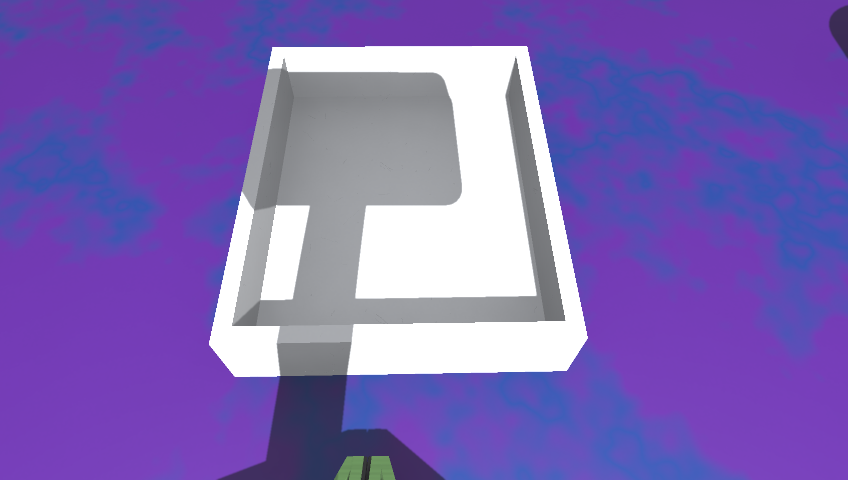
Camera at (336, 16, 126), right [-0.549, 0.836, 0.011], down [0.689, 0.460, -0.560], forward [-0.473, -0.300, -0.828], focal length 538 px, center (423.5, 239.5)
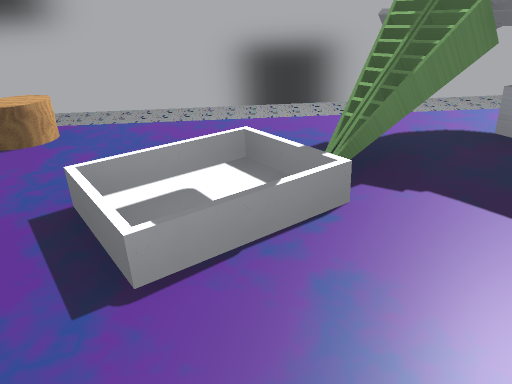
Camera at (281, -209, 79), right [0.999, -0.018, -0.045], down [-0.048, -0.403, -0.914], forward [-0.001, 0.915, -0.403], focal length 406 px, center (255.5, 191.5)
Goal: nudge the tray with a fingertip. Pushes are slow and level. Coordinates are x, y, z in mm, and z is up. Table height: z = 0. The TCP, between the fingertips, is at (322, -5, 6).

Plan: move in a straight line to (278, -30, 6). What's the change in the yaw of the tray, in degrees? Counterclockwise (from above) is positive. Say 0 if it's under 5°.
0
